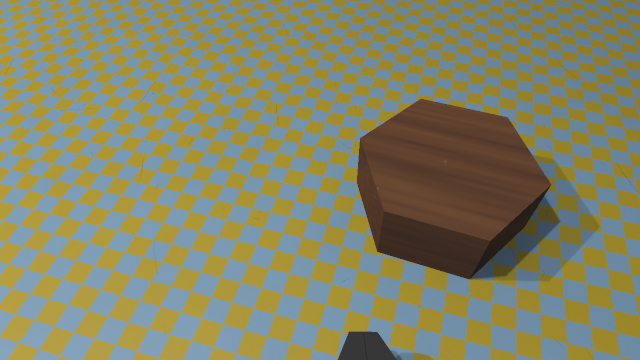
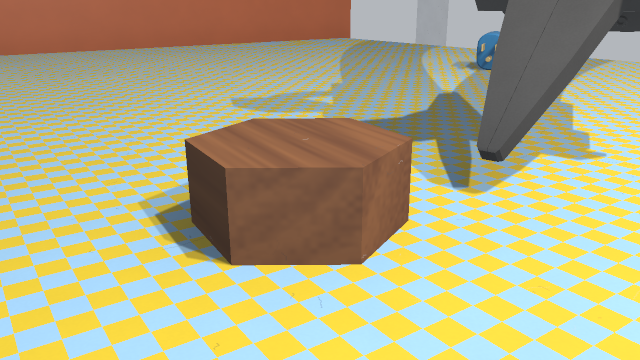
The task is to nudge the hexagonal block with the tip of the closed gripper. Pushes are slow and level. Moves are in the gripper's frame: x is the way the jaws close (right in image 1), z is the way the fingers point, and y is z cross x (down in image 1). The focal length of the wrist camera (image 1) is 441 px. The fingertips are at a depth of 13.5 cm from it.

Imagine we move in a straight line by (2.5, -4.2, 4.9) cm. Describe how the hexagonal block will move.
It slides, and turns clockwise by about 15° (seen from above).

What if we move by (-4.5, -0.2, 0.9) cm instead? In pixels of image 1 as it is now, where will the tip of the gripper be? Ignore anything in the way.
(223, 317)

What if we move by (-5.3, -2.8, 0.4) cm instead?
(189, 248)

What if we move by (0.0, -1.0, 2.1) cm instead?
(358, 280)
